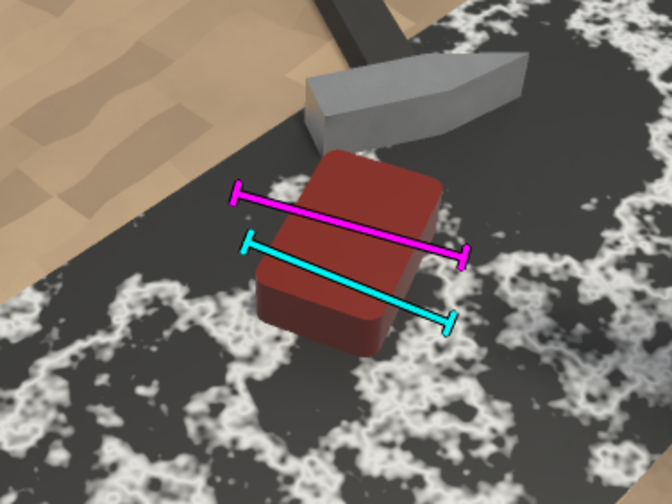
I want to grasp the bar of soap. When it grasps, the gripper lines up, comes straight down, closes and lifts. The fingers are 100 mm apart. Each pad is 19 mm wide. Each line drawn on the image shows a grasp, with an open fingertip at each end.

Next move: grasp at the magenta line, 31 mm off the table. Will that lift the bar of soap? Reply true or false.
false
